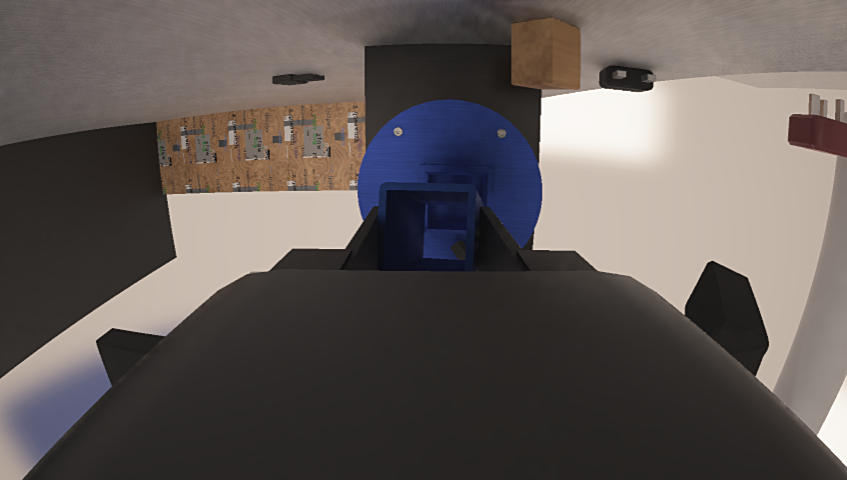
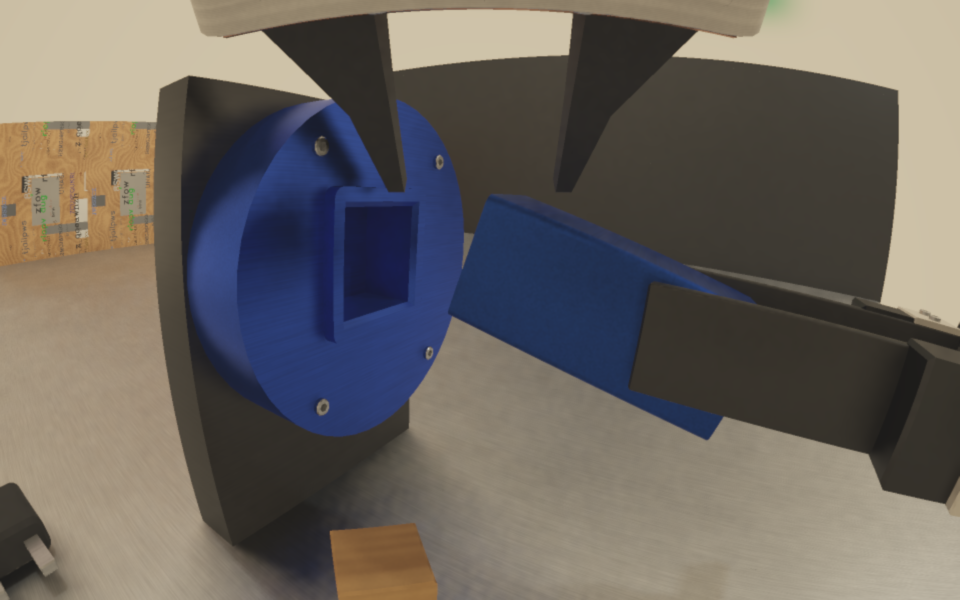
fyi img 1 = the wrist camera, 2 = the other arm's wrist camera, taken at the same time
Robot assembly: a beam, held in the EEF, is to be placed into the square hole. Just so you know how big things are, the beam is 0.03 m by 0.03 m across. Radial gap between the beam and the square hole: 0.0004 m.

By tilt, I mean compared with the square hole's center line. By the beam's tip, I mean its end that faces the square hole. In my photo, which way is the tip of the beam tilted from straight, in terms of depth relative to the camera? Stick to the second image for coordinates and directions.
Toward the camera
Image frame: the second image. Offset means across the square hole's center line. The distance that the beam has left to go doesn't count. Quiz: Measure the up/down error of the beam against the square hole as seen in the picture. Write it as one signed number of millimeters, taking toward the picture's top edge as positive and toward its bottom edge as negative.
+6.5 mm
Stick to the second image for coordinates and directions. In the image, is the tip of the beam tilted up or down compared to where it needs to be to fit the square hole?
up
